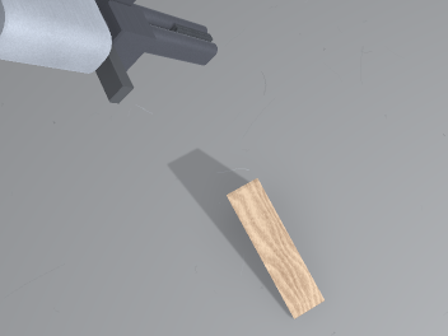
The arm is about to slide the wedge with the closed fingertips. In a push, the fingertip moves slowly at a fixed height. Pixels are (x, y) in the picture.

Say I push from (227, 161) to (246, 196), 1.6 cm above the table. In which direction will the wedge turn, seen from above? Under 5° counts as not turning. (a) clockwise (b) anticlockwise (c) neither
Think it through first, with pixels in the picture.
In the picture, it goes mostly down.
The center of mass is at (267, 233).
The push's line passes through the center of mass.
Pushing down, through the center of mass, slides it with almost no turn.
Answer: c
